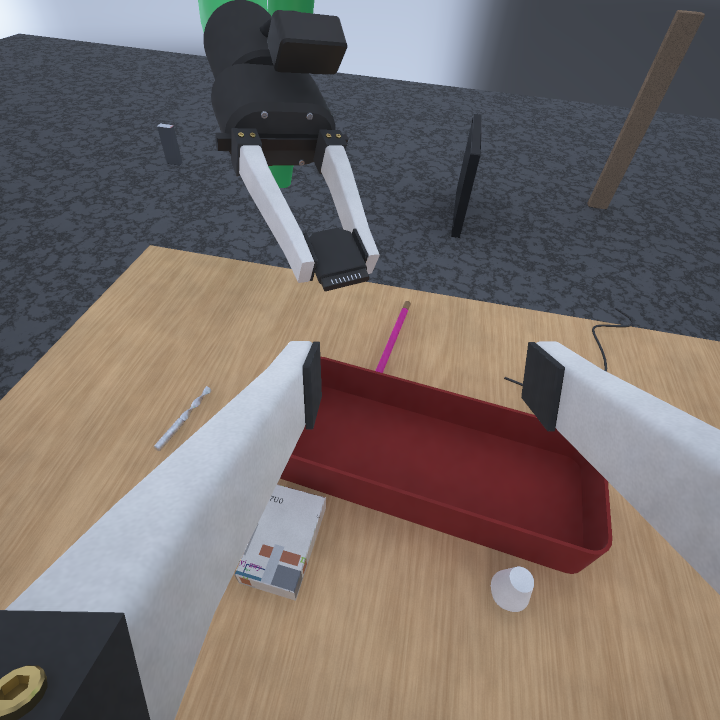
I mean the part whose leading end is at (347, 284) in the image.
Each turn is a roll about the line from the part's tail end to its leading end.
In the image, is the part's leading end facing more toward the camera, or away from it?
toward
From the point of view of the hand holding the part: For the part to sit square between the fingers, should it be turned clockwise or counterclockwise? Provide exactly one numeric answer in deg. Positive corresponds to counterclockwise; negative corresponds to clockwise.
10
